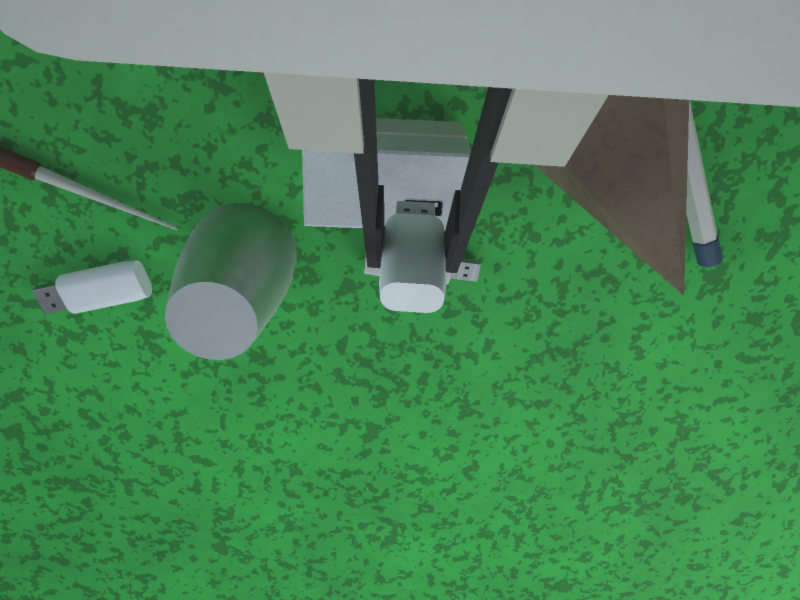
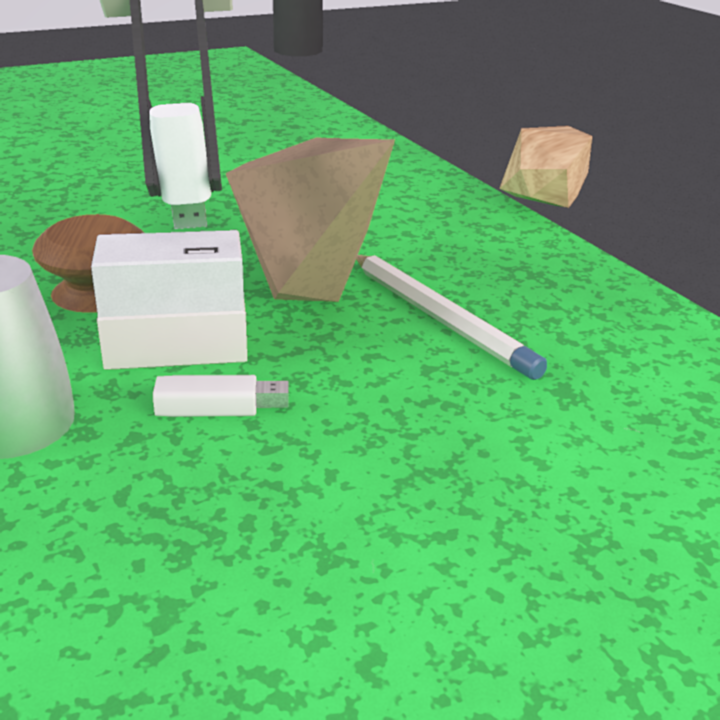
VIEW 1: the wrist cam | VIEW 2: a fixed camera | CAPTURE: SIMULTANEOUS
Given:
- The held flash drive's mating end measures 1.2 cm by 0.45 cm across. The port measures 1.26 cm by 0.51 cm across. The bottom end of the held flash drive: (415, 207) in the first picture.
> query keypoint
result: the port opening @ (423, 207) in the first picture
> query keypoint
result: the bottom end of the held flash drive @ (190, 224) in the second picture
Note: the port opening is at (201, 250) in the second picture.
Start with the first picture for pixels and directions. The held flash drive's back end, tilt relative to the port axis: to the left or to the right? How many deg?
5 degrees left

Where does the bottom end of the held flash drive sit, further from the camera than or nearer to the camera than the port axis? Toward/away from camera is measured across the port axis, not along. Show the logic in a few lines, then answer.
The first picture: tip at (415, 207), port at (423, 207)
The second picture: tip at (190, 224), port at (201, 250)
Let g be the gap along the axis, d the offset away from the first picture's camera, and s the offset to the right in the first picture
s ≈ -2.5 mm
In the first picture it looks -0.5 mm out along the axis: 0.35 g + 0.94 d + 0.02 s = -0.5
In the second picture it looks 9.8 mm out along the axis: 0.91 g - 0.41 d + 0.09 s = 9.8
Solving: g = 9.2 mm, d = -3.9 mm
So: Nearer

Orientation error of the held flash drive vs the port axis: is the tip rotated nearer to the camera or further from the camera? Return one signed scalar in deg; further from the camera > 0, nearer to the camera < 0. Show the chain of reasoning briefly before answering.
Tip at (415, 207)
30 mm back along its center line: (413, 261)
If it were straight, that would be at (421, 246)
The difference has a component of 15.0 px further from the camera
At about 3.33 px/mm, that's 15.0 / 3.33 = 4.5 mm
Its back end leans asin(4.5 / 30) = 9° that way, so its tip points nearer to the camera
So: -9
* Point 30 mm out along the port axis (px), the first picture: (429, 244)
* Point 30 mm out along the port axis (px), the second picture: (196, 174)
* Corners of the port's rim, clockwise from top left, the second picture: (184, 248), (217, 247), (218, 252), (184, 254)
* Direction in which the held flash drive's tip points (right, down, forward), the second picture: [0.00, 0.75, 0.67]
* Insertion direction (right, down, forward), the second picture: [-0.03, 0.85, 0.53]
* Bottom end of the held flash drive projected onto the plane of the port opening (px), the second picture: (192, 247)
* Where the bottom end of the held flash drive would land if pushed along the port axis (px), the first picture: (413, 198)

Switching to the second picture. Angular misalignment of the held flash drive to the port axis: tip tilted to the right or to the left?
Right

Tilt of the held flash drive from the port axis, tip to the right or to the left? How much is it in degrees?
4 degrees right
